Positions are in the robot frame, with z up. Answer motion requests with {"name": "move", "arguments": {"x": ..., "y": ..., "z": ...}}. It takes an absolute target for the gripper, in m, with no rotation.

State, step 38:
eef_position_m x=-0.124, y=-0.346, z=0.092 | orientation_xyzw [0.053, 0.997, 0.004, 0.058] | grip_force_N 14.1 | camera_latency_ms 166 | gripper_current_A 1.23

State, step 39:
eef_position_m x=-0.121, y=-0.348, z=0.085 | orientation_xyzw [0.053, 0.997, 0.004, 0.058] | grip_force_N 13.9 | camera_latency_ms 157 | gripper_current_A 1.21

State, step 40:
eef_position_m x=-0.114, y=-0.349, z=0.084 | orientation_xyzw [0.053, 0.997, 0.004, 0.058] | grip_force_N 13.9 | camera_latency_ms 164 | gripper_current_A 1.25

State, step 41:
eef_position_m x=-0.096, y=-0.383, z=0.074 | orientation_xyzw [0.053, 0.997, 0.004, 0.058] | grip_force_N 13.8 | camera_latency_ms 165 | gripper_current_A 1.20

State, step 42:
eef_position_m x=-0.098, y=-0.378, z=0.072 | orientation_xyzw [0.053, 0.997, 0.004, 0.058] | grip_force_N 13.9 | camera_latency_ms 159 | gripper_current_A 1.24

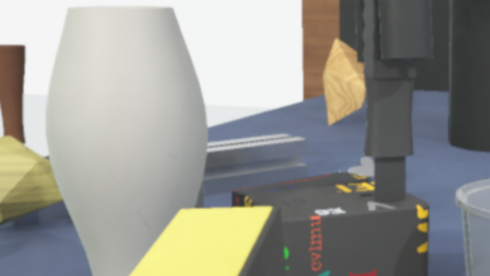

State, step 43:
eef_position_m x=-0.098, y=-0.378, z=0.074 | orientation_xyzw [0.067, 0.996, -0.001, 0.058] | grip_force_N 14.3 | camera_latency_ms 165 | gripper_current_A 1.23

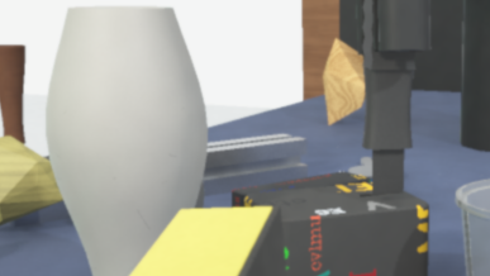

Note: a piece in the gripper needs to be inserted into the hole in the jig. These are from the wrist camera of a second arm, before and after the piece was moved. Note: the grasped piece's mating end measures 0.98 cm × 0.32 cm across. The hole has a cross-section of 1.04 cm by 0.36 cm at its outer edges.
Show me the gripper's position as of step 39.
x=-0.121, y=-0.348, z=0.085
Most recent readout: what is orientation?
[0.067, 0.996, -0.001, 0.058]
